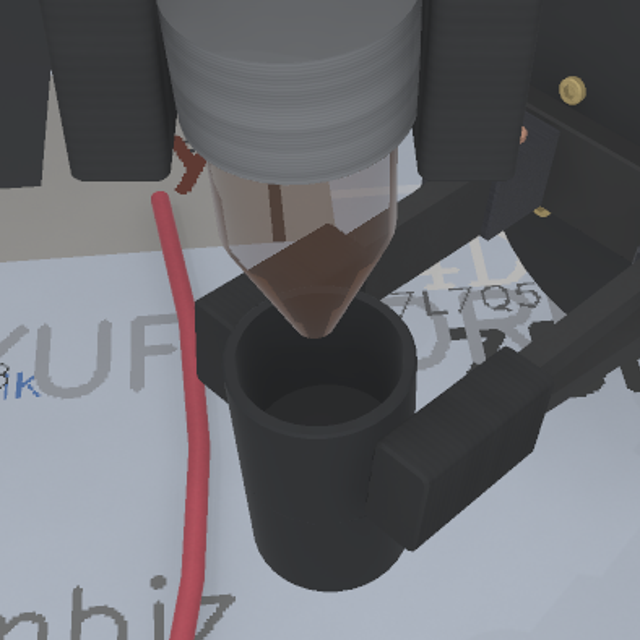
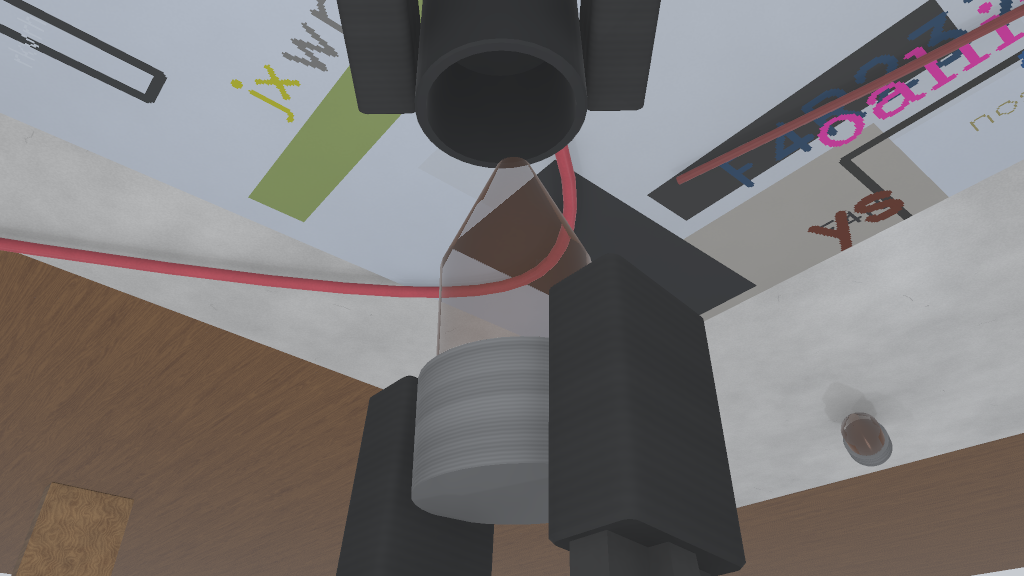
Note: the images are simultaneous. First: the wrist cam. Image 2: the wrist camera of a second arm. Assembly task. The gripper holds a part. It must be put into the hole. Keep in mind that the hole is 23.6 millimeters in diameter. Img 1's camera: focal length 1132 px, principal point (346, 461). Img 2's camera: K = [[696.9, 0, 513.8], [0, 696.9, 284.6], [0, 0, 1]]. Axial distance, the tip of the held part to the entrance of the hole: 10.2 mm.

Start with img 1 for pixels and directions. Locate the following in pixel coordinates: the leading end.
(314, 323)

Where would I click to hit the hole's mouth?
(319, 356)

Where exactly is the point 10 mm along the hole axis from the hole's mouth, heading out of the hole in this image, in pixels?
(315, 309)

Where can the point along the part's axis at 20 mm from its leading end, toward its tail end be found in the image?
(306, 210)

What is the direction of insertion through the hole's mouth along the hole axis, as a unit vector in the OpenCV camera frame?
[0.03, 0.55, 0.84]

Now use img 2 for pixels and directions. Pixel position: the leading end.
(513, 168)

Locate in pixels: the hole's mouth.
(501, 111)

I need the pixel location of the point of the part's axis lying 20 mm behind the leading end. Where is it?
(516, 279)

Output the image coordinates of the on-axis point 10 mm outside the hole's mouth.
(502, 159)

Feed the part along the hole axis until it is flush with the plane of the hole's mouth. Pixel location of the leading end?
(512, 120)

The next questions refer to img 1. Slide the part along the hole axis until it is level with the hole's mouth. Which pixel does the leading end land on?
(318, 371)

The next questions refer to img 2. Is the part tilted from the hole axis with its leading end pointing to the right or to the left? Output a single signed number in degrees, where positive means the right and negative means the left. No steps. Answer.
0

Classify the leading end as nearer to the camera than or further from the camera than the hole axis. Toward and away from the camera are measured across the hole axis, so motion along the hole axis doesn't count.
Further

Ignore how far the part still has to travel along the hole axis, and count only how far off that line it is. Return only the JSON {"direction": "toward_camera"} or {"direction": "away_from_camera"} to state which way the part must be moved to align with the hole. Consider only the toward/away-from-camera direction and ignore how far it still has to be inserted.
{"direction": "toward_camera"}

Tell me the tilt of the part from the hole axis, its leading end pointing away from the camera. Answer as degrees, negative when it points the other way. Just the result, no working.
0
